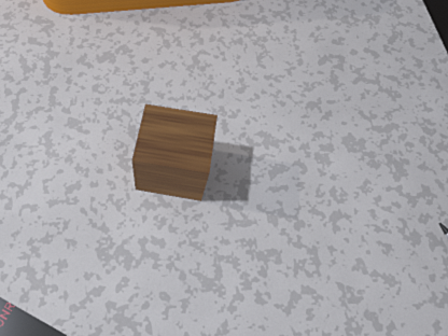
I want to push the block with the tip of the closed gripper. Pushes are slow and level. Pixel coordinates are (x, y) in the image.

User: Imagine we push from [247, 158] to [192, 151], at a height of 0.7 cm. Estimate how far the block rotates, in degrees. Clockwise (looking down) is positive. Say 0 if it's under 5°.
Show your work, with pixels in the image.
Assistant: In the image, it goes mostly left.
The center of mass is at [174, 154]. Projected to the push's height, it's at [173, 162].
The push's line passes above the center of mass.
Pushing left, above the center of mass, turns it counterclockwise.
Answer: -29
